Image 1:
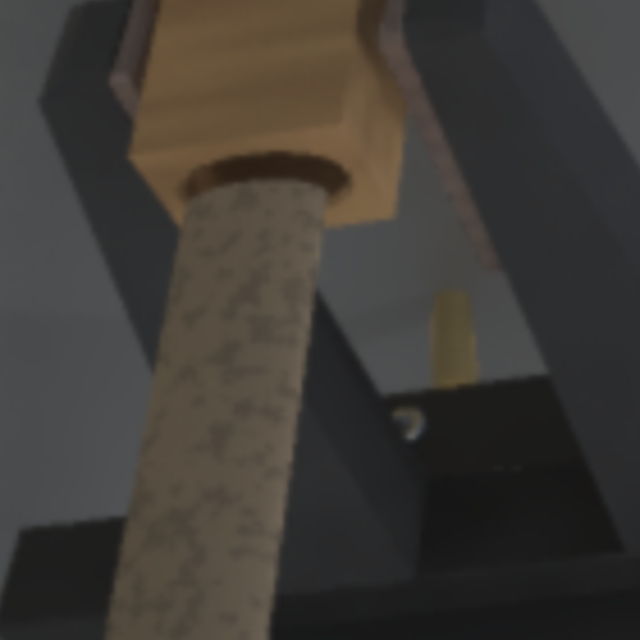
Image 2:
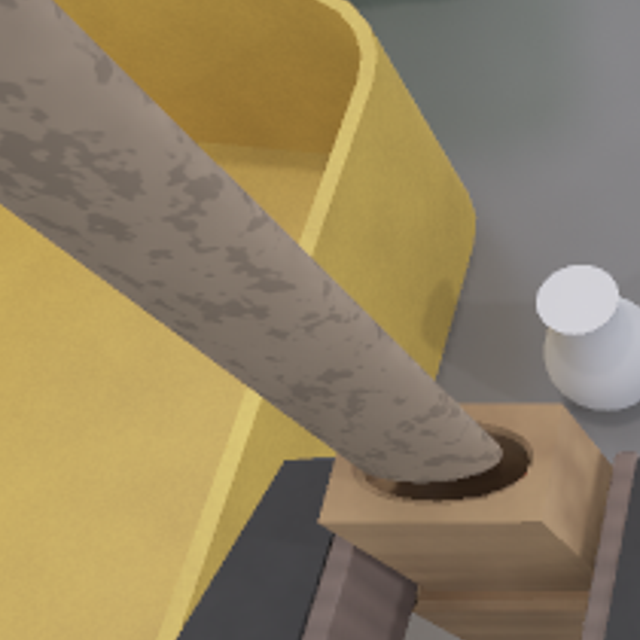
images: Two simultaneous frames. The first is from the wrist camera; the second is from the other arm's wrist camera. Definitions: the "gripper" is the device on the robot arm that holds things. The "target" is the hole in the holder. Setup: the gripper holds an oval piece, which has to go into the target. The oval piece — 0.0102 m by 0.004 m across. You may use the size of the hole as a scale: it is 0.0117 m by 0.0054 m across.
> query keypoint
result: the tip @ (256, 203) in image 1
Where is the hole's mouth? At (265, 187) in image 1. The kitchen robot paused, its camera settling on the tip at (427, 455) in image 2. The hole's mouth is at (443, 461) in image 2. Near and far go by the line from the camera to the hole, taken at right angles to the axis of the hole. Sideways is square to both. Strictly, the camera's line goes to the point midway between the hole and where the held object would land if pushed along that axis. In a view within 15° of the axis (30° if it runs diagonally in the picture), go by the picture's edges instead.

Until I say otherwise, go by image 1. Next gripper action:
It's lined up and straight, so guide it straight in.

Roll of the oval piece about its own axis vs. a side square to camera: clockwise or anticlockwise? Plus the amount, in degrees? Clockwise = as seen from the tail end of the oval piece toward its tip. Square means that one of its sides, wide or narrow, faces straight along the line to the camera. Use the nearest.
anticlockwise, 32°

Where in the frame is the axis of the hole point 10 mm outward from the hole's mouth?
(247, 300)

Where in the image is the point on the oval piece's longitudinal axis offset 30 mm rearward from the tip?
(195, 575)

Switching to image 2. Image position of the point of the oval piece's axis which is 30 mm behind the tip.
(124, 197)

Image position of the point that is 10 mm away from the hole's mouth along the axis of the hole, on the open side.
(372, 400)

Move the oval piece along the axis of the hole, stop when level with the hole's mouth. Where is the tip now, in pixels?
(435, 462)

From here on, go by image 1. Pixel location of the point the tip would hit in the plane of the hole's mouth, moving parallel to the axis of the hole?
(258, 189)

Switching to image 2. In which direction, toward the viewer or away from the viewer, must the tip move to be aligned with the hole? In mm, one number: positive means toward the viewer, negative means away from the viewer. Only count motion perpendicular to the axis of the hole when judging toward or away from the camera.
+0.4
